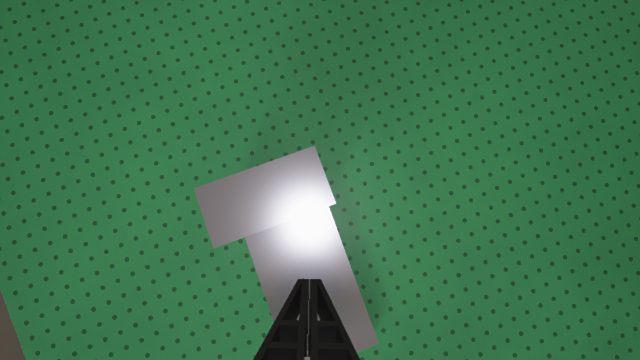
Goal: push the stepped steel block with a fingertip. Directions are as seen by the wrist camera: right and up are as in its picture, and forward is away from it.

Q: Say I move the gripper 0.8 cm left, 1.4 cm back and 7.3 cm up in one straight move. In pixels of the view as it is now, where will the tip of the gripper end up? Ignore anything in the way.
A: (287, 108)

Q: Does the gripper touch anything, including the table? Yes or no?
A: Yes

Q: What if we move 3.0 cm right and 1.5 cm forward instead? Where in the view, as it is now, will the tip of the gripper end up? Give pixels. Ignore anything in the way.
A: (375, 281)

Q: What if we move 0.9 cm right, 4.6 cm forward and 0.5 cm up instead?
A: (327, 253)
